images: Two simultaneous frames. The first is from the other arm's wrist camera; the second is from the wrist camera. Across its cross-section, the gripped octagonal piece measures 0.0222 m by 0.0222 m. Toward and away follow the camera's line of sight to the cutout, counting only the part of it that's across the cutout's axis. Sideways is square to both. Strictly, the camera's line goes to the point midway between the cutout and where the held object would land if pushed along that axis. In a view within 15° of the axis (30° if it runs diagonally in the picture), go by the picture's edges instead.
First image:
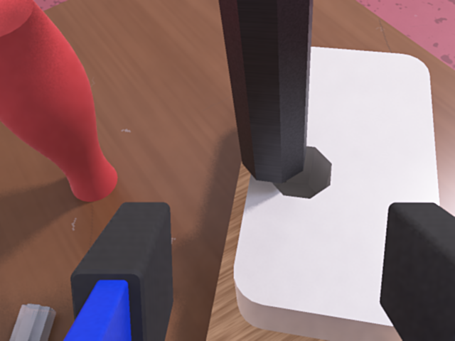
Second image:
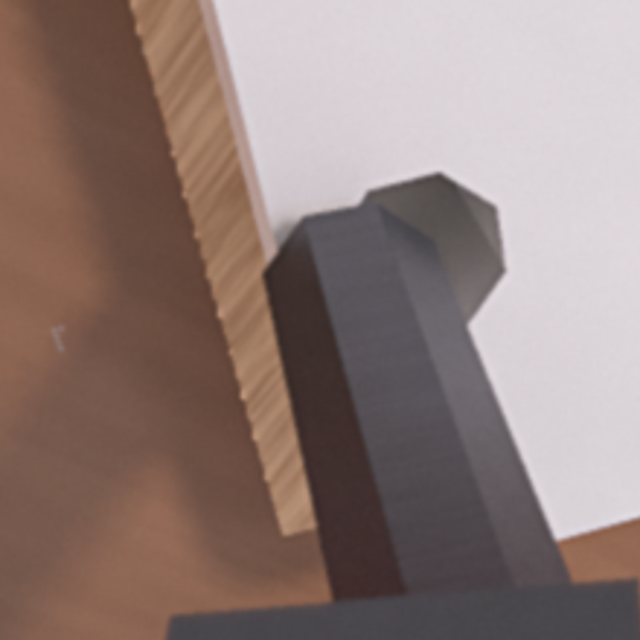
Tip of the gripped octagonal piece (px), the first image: (274, 157)
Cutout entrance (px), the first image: (299, 170)
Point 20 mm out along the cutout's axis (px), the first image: (304, 138)
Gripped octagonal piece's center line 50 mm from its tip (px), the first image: (269, 47)
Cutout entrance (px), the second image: (419, 261)
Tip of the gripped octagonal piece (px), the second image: (353, 289)
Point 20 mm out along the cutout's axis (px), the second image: (457, 334)
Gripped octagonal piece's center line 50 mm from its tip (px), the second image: (416, 495)
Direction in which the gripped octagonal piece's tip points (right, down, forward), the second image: [-0.20, -0.62, 0.76]
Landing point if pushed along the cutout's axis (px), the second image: (345, 272)
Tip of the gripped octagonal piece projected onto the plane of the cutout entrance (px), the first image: (273, 164)

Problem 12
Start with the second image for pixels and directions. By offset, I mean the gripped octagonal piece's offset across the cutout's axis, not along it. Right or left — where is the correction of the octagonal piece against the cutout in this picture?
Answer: Right

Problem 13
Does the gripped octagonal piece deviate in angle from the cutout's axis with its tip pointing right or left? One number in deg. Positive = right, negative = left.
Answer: 3.0

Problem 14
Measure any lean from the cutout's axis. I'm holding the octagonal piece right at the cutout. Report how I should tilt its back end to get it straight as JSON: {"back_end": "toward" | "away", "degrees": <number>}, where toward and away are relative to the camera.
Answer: {"back_end": "away", "degrees": 3.5}

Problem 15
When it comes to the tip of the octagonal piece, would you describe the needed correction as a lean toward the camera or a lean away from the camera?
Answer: Toward

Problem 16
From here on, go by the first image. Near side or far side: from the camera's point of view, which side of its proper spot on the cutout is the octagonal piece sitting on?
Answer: Far side

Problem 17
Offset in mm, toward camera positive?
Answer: -1.5 mm

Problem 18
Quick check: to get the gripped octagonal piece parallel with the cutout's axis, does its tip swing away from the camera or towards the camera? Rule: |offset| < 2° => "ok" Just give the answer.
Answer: Away

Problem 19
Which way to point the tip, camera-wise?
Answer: Away from the camera.

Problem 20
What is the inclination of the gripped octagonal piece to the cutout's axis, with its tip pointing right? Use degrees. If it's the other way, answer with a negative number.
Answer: 3.6

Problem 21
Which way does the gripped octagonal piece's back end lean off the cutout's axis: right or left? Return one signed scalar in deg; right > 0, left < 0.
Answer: -3.6
